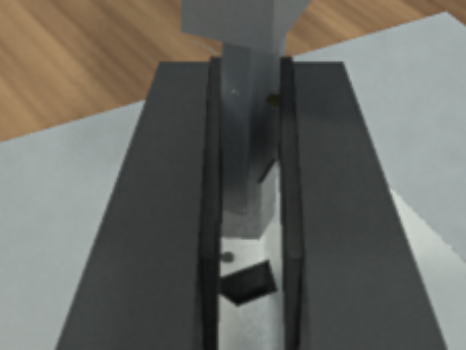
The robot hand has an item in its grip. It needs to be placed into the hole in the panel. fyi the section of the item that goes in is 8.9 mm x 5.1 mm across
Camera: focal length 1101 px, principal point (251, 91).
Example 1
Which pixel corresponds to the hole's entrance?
(247, 284)

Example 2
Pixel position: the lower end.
(249, 223)

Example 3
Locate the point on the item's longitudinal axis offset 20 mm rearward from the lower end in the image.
(253, 101)

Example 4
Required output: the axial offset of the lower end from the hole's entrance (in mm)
10

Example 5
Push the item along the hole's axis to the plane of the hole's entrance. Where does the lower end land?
(249, 275)

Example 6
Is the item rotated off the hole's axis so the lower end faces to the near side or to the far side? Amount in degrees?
2° to the near side

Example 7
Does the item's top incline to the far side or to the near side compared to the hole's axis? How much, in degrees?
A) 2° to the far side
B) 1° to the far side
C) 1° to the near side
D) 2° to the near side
A

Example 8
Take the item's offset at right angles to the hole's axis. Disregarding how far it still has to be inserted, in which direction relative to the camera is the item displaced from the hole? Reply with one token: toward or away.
away

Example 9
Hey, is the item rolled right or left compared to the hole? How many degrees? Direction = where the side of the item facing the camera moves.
39° right

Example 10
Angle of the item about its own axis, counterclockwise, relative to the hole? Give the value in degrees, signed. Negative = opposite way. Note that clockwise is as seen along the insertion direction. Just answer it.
+39
